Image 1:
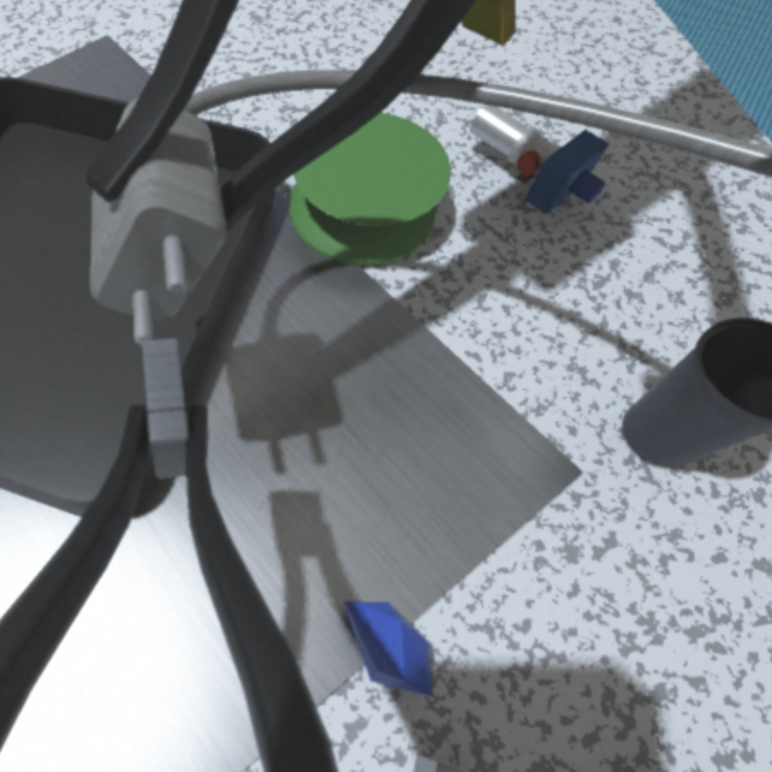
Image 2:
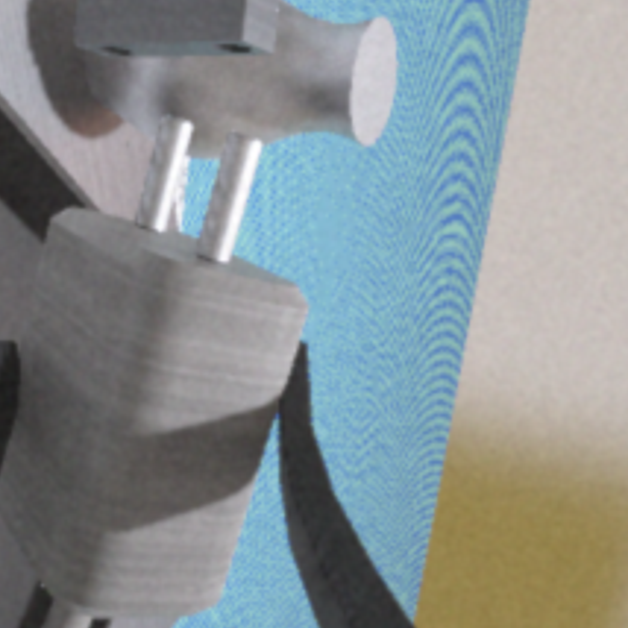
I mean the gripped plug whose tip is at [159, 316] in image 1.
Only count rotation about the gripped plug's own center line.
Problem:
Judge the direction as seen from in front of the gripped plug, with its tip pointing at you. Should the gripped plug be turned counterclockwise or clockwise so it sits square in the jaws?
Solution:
Clockwise

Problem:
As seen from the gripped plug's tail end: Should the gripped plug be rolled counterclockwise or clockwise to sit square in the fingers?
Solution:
Counterclockwise
